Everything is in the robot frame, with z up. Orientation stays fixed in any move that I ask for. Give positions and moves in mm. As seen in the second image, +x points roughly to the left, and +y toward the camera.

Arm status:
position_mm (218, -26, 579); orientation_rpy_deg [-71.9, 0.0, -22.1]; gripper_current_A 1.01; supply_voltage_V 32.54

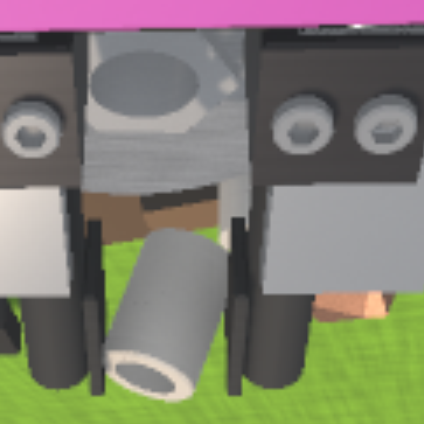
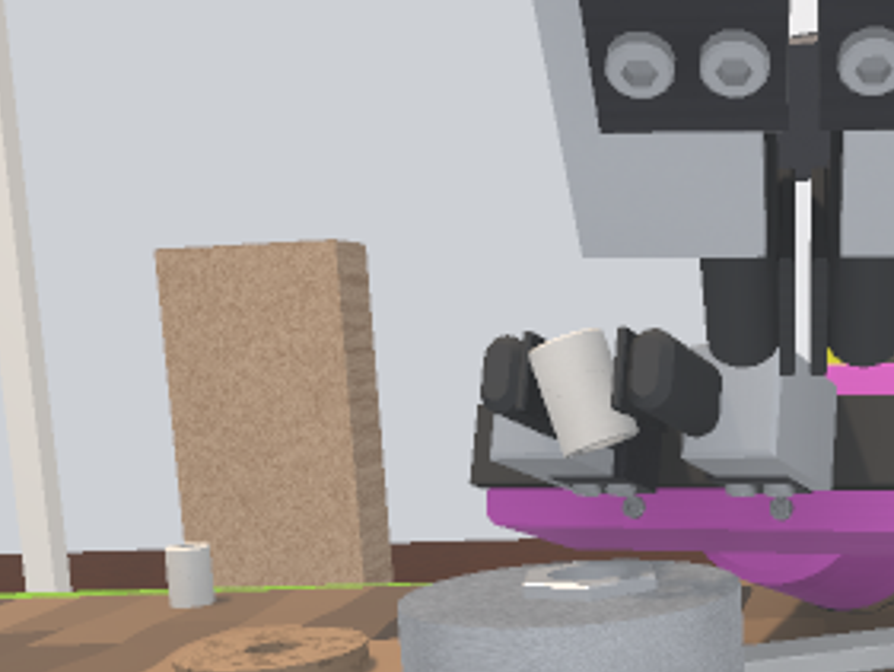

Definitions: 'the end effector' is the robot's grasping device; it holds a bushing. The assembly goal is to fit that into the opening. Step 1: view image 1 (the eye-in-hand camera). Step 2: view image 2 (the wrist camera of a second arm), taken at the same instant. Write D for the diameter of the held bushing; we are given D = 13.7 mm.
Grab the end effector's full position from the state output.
(218, -26, 579)

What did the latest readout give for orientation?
[-71.9, 0.0, -22.1]
